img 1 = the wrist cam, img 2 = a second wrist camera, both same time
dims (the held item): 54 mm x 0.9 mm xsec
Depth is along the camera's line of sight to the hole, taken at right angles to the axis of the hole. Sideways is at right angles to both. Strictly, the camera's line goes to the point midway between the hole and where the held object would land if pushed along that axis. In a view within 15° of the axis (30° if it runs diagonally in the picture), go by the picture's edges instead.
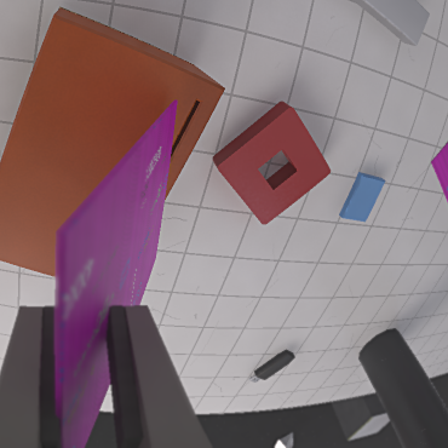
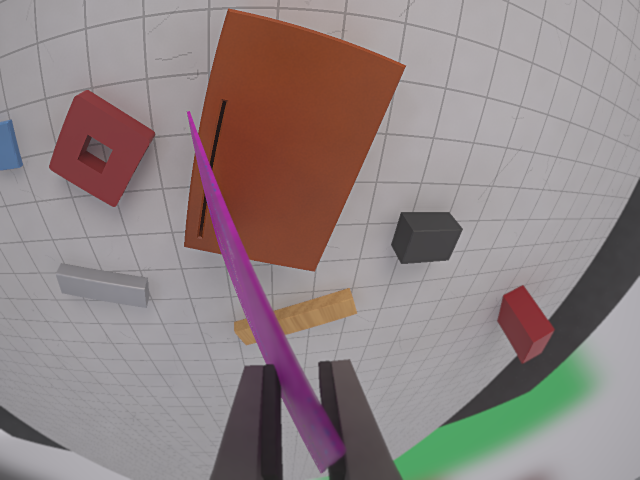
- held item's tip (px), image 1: (165, 185)
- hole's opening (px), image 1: (160, 174)
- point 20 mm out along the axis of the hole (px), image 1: (173, 207)
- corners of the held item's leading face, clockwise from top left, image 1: (174, 104), (177, 104), (156, 255), (153, 254)
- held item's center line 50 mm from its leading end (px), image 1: (128, 271)
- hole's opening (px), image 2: (208, 177)
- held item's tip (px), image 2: (204, 187)
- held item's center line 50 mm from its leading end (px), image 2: (251, 311)
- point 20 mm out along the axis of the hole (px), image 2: (196, 208)
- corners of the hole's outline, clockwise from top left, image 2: (221, 104), (225, 105), (201, 235), (198, 235)
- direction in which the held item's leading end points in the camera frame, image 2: [-0.45, -0.65, 0.61]
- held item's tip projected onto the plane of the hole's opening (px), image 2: (208, 177)
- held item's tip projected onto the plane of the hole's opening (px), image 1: (160, 174)
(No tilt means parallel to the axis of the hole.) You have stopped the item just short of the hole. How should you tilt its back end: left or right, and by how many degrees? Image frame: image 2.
Left, 22°
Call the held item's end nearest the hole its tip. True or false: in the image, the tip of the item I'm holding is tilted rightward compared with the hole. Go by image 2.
False
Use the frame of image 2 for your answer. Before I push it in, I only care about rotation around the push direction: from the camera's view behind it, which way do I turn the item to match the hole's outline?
Clockwise
